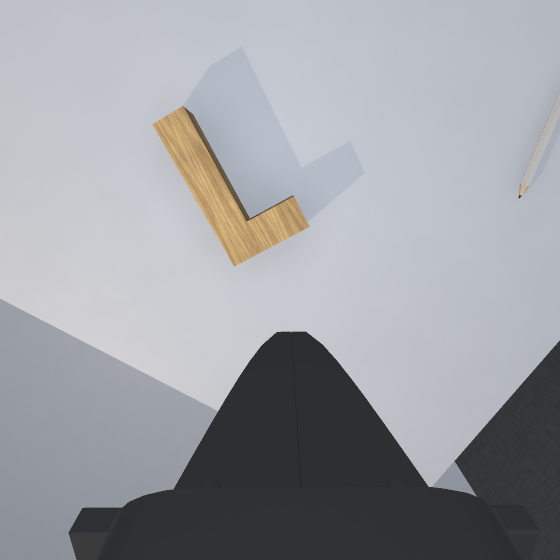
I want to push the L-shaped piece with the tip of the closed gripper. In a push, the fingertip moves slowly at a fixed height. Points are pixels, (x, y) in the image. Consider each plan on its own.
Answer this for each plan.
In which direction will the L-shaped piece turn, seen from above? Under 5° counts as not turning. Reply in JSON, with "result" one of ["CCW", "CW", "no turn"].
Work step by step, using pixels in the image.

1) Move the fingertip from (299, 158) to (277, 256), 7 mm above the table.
Center of mass: (230, 198)
Looking along the push, its line passes 48 mm left of the center of mass.
Pushing on the left turns it clockwise.
Answer: {"result": "CW"}

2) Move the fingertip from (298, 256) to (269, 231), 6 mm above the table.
Center of mass: (230, 198)
The line of the push goes through the center of mass.
That leaves almost no lever to turn it.
Answer: {"result": "no turn"}
